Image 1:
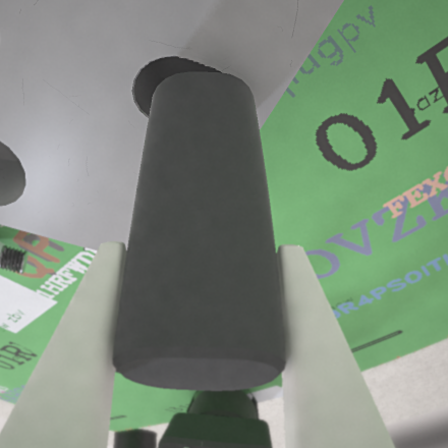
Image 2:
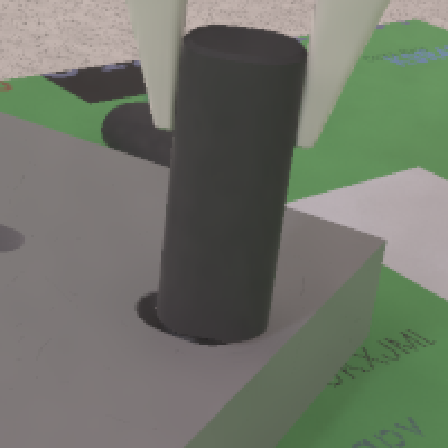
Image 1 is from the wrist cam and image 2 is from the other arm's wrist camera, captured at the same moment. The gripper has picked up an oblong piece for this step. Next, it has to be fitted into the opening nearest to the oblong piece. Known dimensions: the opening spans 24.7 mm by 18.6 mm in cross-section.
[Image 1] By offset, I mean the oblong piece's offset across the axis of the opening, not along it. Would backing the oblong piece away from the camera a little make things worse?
Yes

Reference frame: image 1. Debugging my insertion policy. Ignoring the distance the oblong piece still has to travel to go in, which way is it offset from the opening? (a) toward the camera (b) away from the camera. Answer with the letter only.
b

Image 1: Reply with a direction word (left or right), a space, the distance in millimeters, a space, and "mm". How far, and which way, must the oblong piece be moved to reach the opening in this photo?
left 4 mm

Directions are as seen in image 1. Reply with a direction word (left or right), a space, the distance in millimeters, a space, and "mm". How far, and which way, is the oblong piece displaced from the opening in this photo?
right 4 mm

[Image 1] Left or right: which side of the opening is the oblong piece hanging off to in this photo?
right

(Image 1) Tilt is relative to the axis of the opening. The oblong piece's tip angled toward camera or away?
toward

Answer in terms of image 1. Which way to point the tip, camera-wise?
Away from the camera.

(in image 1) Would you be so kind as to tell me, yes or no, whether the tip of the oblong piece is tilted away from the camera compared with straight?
No

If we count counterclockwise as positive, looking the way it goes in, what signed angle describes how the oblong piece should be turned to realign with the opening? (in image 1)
-23°

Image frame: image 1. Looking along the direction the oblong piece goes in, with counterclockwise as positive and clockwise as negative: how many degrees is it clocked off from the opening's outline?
23°

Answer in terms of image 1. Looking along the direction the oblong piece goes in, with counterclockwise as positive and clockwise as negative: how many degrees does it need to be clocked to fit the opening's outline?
-23°
